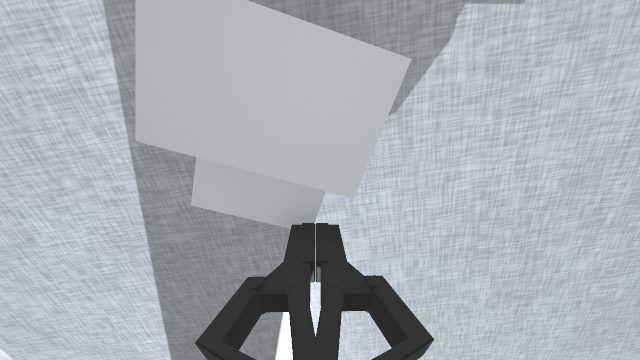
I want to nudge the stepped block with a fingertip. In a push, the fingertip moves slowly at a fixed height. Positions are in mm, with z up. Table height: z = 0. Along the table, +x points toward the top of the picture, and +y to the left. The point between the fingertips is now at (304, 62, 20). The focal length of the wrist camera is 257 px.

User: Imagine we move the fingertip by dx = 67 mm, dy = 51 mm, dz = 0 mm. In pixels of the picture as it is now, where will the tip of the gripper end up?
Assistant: (175, 87)

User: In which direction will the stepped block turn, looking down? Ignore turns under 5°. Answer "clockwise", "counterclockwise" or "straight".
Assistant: clockwise

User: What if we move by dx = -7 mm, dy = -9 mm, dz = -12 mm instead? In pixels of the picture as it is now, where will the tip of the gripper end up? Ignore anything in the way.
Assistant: (331, 230)

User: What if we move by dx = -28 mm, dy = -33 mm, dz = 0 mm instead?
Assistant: (377, 276)
